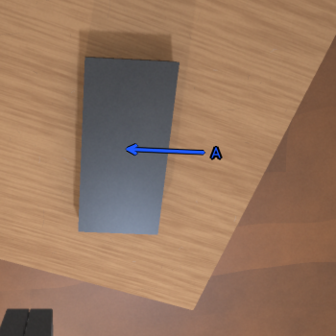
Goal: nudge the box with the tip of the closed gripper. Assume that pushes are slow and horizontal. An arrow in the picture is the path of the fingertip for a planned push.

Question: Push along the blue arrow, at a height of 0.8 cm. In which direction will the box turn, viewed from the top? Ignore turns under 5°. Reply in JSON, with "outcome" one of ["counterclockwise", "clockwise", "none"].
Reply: {"outcome": "none"}
